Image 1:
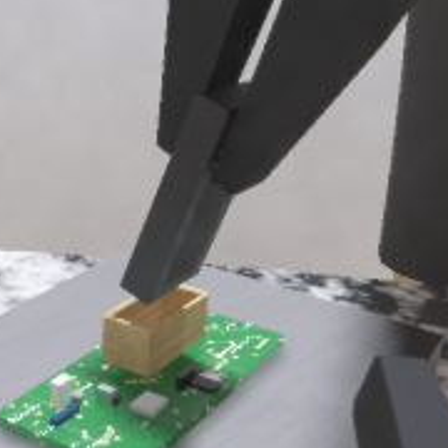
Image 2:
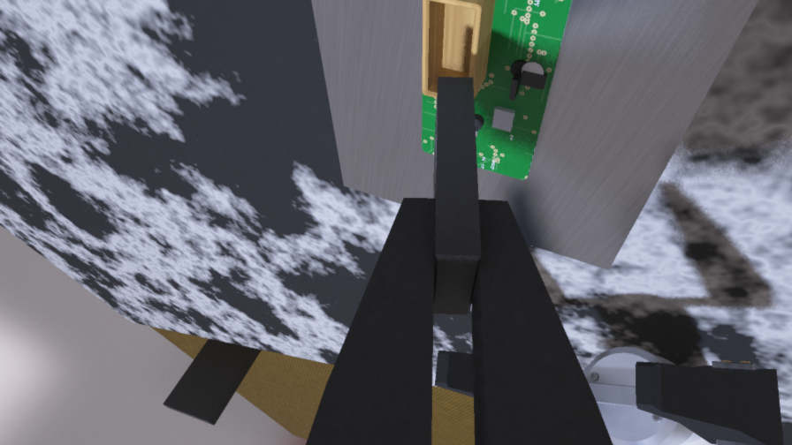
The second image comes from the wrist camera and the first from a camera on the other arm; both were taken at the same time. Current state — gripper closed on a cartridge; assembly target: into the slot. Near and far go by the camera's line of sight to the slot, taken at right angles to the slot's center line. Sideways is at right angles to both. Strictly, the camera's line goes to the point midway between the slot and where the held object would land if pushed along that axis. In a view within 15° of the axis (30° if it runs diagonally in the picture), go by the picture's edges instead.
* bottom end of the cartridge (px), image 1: (159, 281)
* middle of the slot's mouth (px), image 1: (157, 302)
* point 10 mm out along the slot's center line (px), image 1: (159, 274)
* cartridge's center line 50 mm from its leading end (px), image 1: (220, 138)
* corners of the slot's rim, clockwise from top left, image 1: (110, 314), (165, 281), (201, 292), (149, 326)
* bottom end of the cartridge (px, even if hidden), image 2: (452, 113)
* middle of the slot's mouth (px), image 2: (448, 55)
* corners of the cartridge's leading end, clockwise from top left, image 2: (440, 77), (470, 77), (462, 144), (436, 143)
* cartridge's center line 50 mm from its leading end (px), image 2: (453, 242)
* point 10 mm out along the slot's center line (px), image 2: (437, 73)
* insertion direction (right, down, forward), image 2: [0.40, -0.74, 0.54]
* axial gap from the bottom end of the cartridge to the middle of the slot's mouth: 13.0 mm
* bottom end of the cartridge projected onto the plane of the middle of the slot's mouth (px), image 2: (465, 88)
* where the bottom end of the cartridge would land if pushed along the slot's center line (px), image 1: (157, 320)
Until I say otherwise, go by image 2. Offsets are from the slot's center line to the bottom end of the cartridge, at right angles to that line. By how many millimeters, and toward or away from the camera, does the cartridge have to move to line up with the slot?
8.0 mm toward the camera.
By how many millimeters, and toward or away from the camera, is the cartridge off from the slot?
8.0 mm away from the camera.
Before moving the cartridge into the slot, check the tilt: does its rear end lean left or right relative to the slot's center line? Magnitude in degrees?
right, 19 deg
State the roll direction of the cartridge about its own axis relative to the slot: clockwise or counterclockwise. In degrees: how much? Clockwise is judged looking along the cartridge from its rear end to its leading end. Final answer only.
clockwise, 1 deg
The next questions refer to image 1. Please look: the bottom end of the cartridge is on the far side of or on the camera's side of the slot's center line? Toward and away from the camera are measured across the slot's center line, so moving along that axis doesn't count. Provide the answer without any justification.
camera's side
